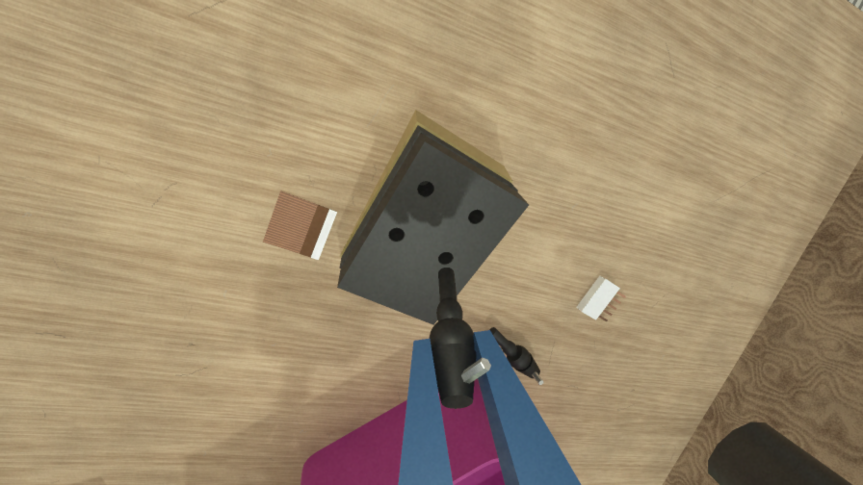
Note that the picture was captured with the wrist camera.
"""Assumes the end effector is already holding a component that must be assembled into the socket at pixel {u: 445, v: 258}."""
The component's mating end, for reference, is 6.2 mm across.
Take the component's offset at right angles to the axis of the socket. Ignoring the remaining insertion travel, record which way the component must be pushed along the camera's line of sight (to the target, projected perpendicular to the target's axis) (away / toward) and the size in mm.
Away, 10 mm
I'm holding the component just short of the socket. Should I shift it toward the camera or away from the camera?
I should shift it away from the camera.
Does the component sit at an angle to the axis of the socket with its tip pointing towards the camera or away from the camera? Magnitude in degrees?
towards, 10 deg
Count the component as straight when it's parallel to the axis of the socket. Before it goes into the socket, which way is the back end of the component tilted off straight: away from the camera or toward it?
The back end is tilted 10° away from the camera.
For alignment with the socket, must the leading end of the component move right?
yes
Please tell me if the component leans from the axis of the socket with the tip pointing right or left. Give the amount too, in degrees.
right, 8 deg
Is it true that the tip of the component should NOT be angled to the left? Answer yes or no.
no
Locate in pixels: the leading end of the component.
(446, 272)
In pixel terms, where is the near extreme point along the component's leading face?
(444, 267)
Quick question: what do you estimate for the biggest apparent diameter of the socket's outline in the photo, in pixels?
14 px
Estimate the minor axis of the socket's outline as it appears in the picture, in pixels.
12 px
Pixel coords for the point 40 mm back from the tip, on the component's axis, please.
(454, 369)
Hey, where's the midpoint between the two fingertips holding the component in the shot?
(451, 347)
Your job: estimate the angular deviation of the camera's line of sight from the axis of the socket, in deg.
34 deg
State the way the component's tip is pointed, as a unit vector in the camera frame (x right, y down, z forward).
[-0.02, -0.68, 0.74]
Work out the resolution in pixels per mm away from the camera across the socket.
1.8
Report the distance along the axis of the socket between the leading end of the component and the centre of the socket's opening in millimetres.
24 mm
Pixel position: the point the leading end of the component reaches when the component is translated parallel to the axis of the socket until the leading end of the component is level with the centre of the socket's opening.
(437, 241)
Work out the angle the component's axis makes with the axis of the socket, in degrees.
13 deg
